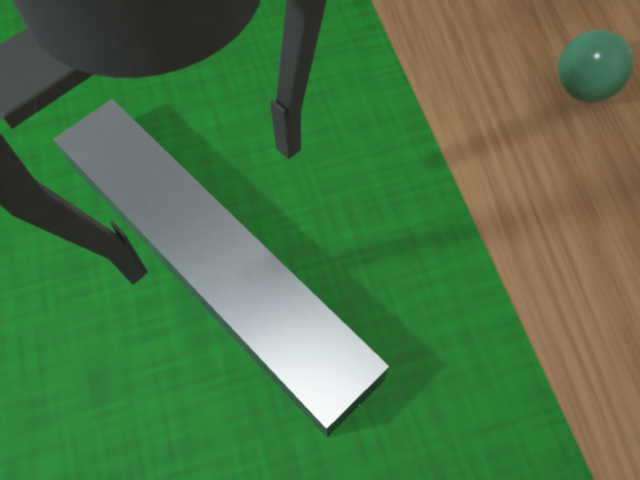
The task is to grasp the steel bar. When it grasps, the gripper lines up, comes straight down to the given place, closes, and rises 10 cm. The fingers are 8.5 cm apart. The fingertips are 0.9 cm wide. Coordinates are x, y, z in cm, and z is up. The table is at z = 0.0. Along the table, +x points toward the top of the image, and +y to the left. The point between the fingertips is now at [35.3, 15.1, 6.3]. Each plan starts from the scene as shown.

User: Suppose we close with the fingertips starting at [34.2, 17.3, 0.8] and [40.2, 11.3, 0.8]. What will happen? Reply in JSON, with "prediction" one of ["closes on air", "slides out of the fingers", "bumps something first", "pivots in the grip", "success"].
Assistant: {"prediction": "bumps something first"}

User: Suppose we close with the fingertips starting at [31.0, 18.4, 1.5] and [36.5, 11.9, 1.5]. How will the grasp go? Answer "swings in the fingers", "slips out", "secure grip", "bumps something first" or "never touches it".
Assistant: swings in the fingers

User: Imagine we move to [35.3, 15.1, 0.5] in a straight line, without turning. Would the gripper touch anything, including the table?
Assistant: No
